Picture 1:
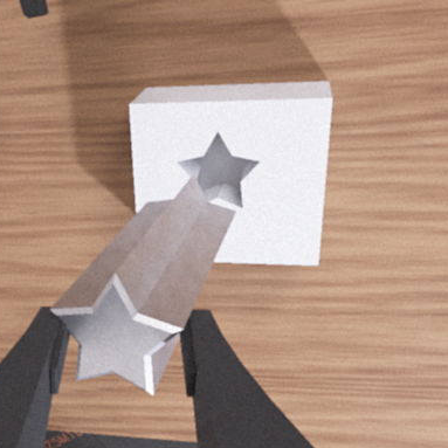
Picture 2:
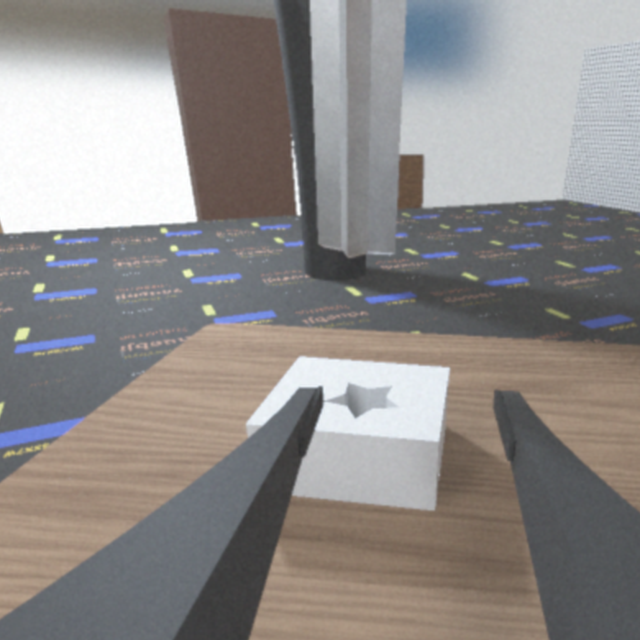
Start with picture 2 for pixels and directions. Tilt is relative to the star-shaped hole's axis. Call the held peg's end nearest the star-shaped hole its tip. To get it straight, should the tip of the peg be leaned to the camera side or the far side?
Lean it 4° to the camera side.

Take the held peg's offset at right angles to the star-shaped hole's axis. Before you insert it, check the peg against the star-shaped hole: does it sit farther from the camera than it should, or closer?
Closer

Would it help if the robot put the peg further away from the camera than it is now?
Yes

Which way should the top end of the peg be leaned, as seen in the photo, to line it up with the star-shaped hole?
Left

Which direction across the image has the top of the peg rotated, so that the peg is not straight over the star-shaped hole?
Right
